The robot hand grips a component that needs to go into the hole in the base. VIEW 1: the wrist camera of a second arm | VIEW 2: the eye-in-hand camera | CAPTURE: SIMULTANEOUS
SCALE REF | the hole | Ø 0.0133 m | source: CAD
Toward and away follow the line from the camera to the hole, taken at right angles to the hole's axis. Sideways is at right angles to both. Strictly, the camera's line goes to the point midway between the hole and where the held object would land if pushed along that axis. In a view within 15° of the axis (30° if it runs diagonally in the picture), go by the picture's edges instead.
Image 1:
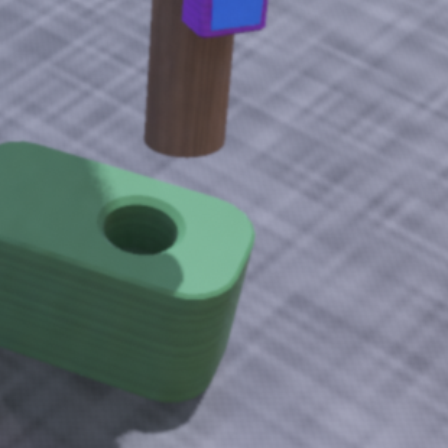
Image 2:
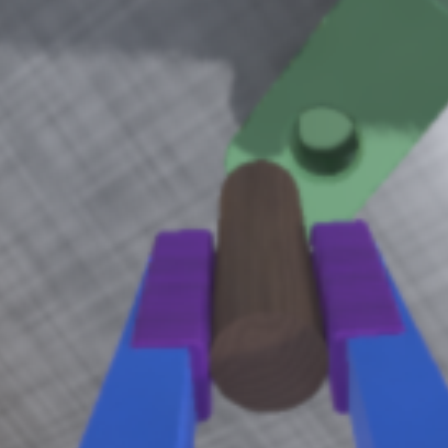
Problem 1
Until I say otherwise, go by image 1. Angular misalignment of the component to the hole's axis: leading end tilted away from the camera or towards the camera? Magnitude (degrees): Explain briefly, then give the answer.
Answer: If it were straight, the component would be seen about 51° from end-on
It's seen about 64° from end-on
Its rear end leans 64 - 51 = 13° away from the camera, so its leading end points towards the camera
Answer: towards, 13°
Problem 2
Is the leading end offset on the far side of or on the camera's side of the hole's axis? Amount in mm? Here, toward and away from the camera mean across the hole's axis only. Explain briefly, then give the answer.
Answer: Image 1: leading end at (184, 140), hole at (141, 224)
Image 2: leading end at (259, 197), hole at (322, 144)
Let g be the gap along the axis, d the offset away from image 1's camera, and s the offset to the right in image 1
s ≈ 4.4 mm
In image 1 it looks 14.5 mm out along the axis: 0.74 g + 0.67 d - 0.01 s = 14.5
In image 2 it looks -4.9 mm across the axis (right is positive): 1.0 d + 0.02 s = -4.9
Solving: g = 24.2 mm, d = -5.0 mm
Answer: camera's side, 5.0 mm
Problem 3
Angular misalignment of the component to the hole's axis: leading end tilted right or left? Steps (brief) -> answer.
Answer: Leading end at (184, 140)
10 mm back along its center line: (188, 82)
If it were straight, that would be at (194, 90)
The difference has a component of 6.9 px left
At about 6.45 px/mm, that's 6.9 / 6.45 = 1.1 mm
Its rear end leans asin(1.1 / 10) = 6° that way, so its leading end points right
Answer: right
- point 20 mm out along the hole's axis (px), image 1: (157, 136)
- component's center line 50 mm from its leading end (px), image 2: (269, 363)
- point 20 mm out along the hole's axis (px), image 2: (303, 181)
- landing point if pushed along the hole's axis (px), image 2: (288, 152)
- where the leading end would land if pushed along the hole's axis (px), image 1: (162, 247)
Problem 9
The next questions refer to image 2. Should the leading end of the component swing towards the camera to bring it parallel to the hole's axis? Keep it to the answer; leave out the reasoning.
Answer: yes
